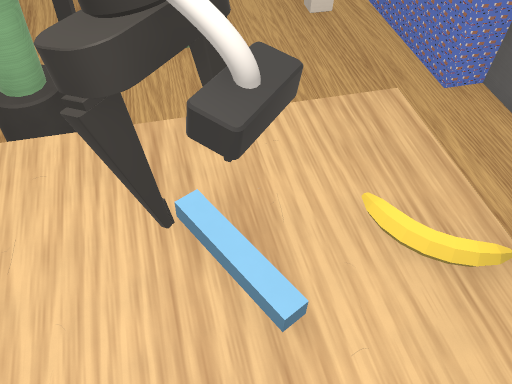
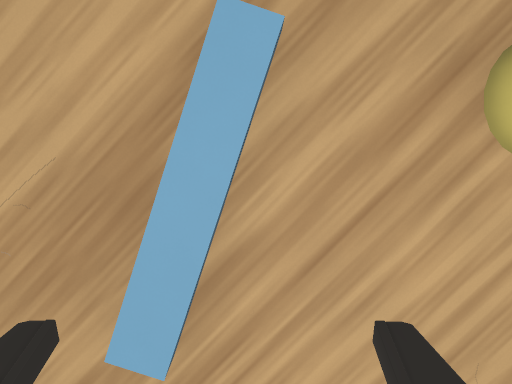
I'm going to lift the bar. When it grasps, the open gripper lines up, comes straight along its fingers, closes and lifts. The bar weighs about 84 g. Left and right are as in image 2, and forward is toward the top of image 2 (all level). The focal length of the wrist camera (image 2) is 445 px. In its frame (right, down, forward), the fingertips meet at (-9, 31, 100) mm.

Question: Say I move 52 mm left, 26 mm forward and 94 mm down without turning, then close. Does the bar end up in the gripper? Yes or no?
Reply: No

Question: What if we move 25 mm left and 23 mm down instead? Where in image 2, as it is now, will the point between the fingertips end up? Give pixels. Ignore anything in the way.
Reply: (134, 295)

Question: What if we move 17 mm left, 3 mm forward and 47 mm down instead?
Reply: (176, 260)
